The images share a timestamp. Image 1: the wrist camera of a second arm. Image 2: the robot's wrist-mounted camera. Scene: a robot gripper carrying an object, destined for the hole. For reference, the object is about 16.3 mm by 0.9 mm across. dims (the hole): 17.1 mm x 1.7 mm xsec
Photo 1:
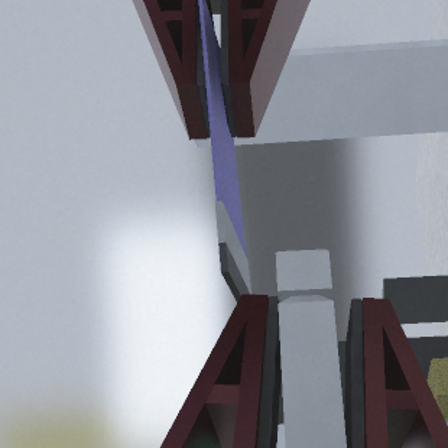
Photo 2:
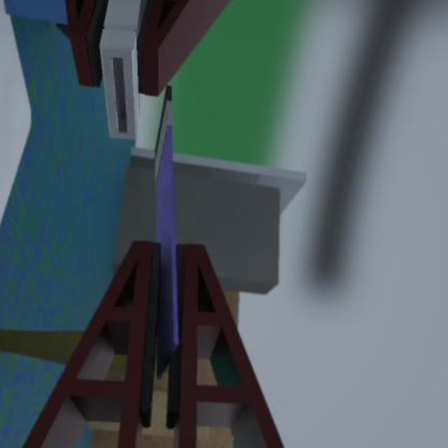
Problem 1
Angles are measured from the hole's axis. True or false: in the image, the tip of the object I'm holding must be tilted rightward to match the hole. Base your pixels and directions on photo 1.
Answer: False

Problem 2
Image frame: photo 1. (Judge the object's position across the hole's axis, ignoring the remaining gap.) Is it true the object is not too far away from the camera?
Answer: No

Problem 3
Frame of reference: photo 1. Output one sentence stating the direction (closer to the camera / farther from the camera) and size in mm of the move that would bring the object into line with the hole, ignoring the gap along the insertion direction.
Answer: Move it 4 mm closer to the camera.

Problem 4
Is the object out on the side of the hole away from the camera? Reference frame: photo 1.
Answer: Yes

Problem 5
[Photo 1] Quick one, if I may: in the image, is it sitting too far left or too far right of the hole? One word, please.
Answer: left
